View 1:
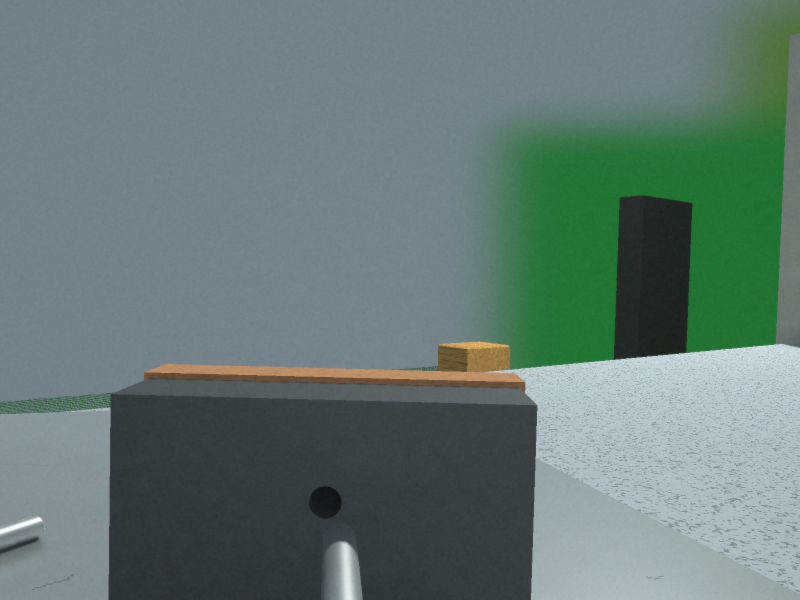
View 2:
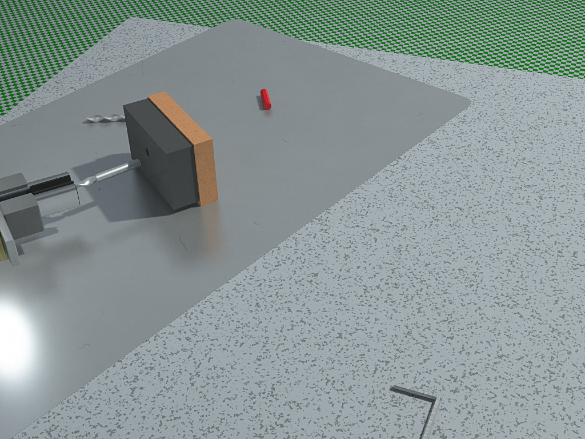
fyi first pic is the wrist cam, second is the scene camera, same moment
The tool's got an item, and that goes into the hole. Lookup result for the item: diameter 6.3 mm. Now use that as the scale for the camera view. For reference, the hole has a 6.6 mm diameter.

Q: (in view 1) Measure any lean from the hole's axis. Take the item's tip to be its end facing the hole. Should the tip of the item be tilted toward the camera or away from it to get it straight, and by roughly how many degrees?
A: Toward the camera, 2°

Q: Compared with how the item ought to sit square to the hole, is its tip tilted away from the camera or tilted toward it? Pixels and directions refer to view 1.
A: Away from the camera

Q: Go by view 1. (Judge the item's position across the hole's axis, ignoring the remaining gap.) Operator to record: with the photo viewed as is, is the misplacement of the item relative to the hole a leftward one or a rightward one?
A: Rightward

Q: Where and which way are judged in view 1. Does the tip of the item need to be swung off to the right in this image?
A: Yes.

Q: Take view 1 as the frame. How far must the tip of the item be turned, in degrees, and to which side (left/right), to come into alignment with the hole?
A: 6 degrees, right

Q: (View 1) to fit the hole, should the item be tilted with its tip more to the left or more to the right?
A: right

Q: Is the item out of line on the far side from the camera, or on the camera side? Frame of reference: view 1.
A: On the far side from the camera, 3.0 mm.
